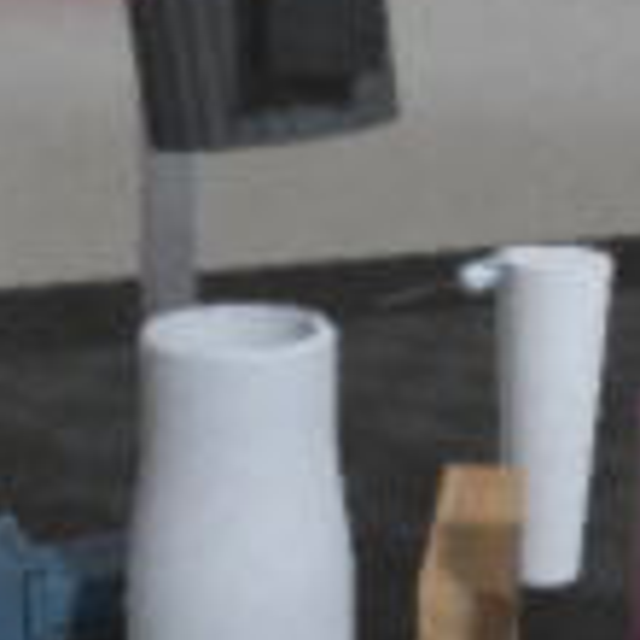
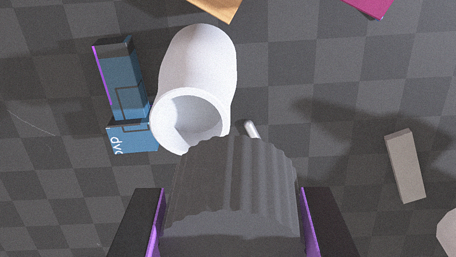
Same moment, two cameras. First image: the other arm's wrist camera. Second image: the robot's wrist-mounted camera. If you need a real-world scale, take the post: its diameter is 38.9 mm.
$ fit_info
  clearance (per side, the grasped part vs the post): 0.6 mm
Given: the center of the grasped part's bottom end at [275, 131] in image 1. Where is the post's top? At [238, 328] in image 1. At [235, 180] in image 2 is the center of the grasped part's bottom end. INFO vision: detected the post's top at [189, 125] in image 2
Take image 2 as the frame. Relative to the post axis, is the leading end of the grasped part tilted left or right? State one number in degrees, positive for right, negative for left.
2.3
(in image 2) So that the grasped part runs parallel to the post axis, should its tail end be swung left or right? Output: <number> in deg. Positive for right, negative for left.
2.3
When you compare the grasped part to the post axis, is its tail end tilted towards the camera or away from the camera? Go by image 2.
Away
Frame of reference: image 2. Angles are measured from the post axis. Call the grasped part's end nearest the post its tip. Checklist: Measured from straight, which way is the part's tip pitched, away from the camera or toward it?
The tip is pitched 7.4° toward the camera.
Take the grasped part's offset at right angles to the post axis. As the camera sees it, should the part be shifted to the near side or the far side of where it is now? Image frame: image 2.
the far side
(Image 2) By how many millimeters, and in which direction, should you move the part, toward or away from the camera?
2.8 mm away from the camera
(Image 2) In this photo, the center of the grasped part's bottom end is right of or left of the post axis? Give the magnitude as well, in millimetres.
21.3 mm right
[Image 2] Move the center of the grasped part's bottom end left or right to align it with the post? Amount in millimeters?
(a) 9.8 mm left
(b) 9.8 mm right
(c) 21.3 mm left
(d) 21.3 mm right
c
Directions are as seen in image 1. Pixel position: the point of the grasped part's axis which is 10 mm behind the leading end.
[267, 76]
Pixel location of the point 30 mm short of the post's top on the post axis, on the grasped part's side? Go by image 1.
[237, 179]
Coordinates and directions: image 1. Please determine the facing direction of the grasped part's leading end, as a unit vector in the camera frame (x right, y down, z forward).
[0.11, 0.97, 0.23]
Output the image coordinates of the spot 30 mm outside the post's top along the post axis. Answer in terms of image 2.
[182, 163]
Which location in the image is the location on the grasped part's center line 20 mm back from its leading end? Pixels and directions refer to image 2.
[232, 225]
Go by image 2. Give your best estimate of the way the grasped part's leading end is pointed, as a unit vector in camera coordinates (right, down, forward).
[0.06, -0.63, 0.77]
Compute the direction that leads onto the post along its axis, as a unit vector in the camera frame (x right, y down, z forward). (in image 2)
[0.00, -0.53, 0.85]
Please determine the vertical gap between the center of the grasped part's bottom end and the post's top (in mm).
41.8
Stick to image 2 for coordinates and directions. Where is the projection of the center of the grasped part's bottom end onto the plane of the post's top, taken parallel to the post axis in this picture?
[234, 123]
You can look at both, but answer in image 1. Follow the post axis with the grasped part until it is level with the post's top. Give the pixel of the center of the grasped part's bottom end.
[275, 355]
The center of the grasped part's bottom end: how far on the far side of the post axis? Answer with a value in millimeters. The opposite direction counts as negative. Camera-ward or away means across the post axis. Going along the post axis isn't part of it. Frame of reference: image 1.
-20.3
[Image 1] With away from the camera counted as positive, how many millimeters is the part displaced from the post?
-20.3 mm
